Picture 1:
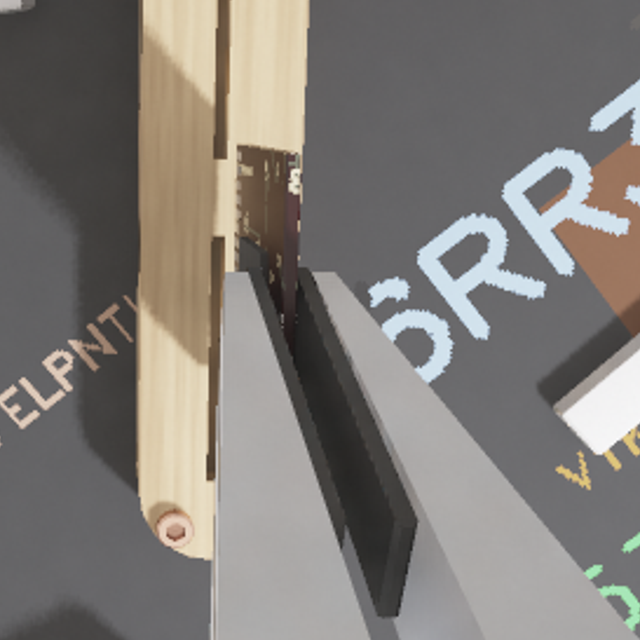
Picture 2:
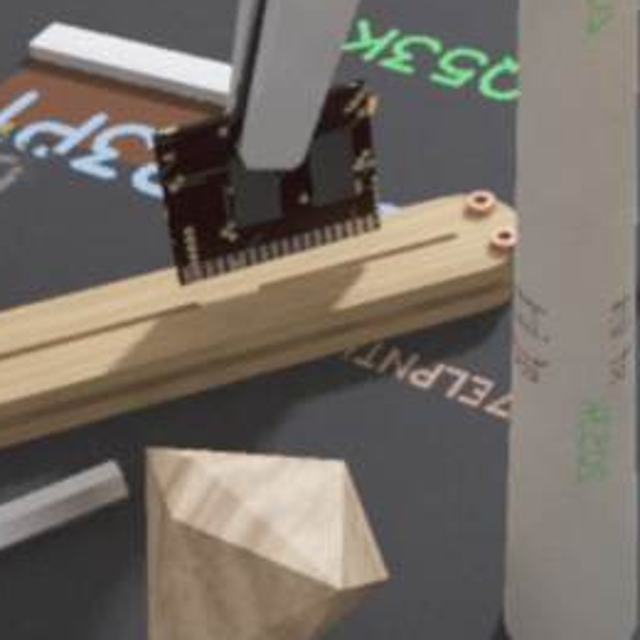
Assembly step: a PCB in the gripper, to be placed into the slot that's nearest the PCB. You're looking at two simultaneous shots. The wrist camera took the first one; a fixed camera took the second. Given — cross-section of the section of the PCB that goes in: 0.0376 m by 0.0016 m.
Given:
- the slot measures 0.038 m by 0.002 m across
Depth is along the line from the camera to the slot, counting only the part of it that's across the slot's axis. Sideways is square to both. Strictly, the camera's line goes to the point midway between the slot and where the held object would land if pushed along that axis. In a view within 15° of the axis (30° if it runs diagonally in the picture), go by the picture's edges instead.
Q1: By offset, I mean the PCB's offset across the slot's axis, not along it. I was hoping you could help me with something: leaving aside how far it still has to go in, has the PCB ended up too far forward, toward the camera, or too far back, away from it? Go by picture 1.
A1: forward
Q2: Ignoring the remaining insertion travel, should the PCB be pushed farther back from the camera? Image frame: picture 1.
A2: Yes.
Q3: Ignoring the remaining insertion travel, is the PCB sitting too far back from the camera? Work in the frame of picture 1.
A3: No.
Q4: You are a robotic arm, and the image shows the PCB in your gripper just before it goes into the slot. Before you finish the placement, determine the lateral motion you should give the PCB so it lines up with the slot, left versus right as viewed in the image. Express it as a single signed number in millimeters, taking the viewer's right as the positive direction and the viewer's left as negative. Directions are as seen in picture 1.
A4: -9 mm
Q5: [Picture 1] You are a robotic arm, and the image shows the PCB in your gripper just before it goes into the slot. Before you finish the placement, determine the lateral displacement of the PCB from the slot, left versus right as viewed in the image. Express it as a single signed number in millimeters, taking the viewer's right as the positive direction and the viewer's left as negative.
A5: +9 mm
